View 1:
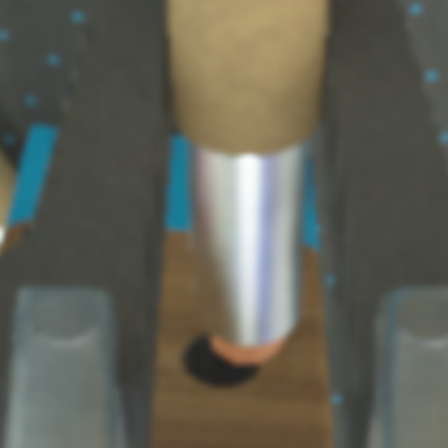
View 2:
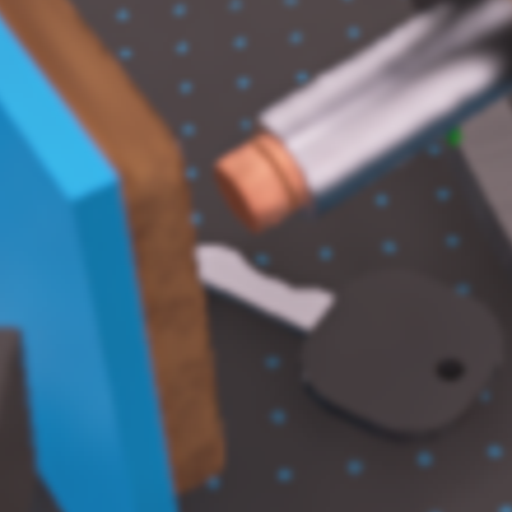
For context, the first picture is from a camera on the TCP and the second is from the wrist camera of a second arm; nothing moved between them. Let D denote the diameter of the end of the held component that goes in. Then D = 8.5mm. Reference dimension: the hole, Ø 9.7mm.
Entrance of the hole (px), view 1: (221, 359)
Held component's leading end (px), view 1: (247, 337)
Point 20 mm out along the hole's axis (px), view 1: (230, 243)
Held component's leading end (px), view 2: (235, 199)
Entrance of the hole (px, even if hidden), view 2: (149, 251)
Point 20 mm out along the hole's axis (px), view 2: (312, 174)
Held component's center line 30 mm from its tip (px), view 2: (461, 57)
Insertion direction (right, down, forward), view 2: [-0.84, 0.40, -0.35]
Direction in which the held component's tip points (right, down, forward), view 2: [-0.80, 0.51, -0.31]
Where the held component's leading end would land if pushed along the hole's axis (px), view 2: (156, 236)
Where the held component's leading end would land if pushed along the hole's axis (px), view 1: (242, 388)
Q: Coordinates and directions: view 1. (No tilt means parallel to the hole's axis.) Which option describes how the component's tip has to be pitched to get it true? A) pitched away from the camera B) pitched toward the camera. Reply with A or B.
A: B
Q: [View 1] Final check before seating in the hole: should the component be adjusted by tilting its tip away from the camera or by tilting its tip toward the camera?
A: It should be adjusted by tilting its tip 6.3° toward the camera.
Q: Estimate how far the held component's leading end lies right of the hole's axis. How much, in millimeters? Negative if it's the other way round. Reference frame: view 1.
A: 3.0
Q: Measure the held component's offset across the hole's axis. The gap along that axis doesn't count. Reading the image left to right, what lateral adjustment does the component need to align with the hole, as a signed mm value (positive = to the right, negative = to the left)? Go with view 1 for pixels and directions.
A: -3.0 mm
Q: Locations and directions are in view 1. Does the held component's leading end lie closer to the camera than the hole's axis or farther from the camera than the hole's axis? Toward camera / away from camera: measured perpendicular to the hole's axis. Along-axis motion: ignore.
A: Closer
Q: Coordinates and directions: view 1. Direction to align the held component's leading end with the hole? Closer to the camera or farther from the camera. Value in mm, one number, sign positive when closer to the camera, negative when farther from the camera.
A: -4.7
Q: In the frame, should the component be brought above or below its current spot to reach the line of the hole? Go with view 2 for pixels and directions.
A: Below
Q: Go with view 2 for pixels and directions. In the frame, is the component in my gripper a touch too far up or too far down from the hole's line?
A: up
